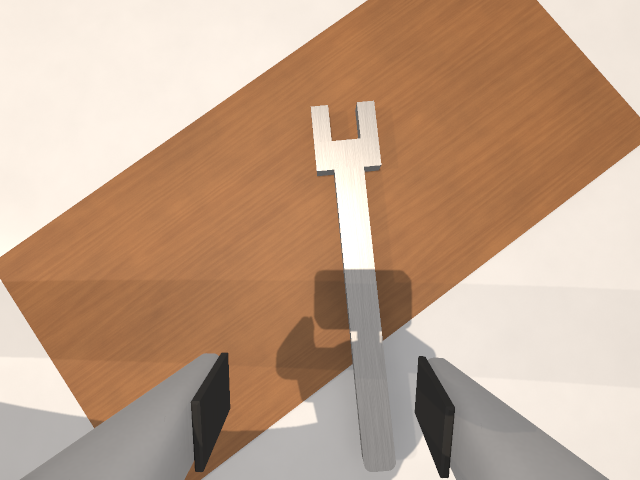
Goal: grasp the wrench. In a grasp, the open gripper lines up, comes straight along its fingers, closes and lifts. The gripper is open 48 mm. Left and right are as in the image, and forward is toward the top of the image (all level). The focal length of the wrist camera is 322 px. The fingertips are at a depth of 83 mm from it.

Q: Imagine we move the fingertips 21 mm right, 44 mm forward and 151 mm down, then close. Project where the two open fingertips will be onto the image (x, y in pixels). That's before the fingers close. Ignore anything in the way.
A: [319, 249] and [384, 250]

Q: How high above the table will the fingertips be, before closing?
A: 7 mm

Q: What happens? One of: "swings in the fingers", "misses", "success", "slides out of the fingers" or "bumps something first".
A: success
